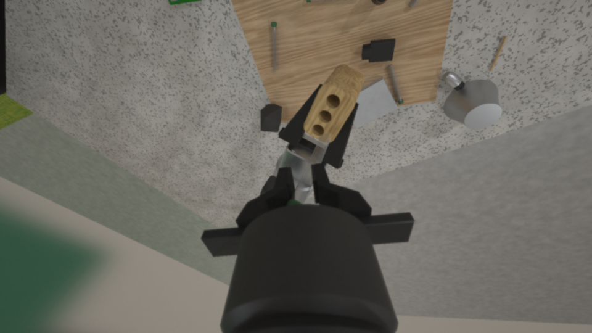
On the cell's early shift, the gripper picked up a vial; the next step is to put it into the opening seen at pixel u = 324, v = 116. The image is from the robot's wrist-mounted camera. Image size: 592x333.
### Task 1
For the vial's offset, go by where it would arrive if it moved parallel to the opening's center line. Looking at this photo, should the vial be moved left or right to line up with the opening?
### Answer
It should be moved left.
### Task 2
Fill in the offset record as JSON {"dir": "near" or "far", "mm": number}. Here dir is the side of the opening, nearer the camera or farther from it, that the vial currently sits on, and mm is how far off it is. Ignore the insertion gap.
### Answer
{"dir": "far", "mm": 12.0}
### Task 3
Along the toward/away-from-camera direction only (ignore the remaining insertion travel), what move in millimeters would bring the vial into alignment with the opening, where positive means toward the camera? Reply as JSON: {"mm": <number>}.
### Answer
{"mm": 12.0}
